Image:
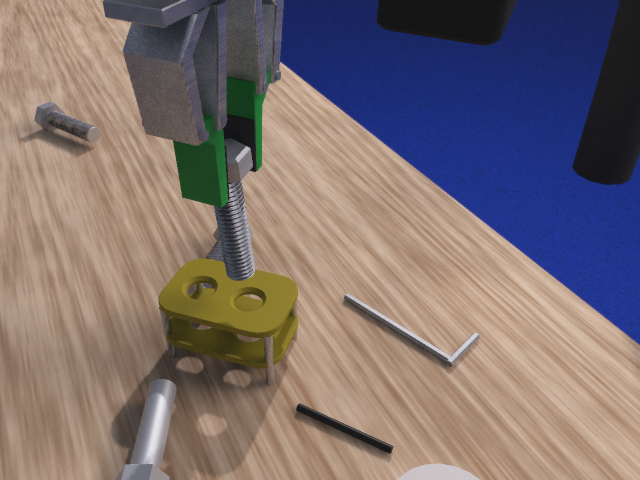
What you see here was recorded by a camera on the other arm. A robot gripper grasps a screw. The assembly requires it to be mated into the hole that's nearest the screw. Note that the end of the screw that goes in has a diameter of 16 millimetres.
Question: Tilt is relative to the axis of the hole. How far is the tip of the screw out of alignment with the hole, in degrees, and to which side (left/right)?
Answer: 4 degrees, right

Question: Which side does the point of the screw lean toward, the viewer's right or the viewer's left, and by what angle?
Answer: The viewer's right, 4°

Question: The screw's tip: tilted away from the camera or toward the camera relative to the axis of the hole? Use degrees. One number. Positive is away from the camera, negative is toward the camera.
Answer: -1
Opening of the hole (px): (248, 299)
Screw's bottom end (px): (241, 272)
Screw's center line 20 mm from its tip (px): (236, 243)
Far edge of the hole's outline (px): (247, 289)
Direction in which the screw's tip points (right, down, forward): [0.05, 0.81, 0.59]
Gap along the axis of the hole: 20.1 mm
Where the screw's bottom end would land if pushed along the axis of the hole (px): (243, 299)
